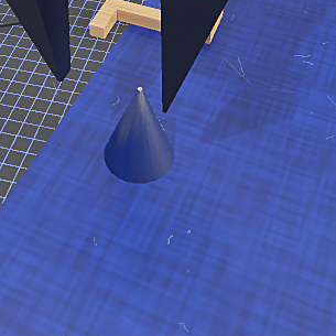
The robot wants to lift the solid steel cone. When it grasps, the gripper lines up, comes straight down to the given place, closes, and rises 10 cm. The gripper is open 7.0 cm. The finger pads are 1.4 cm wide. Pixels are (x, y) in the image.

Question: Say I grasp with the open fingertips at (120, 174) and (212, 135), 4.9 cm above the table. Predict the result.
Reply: The fingers miss it, and close on air.
